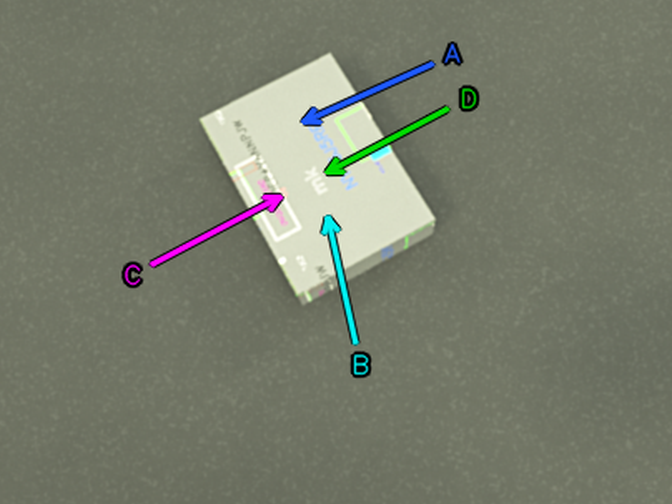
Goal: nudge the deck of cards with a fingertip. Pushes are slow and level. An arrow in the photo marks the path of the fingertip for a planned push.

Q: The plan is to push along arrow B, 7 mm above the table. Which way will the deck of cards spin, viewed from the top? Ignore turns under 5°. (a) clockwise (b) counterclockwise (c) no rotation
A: c
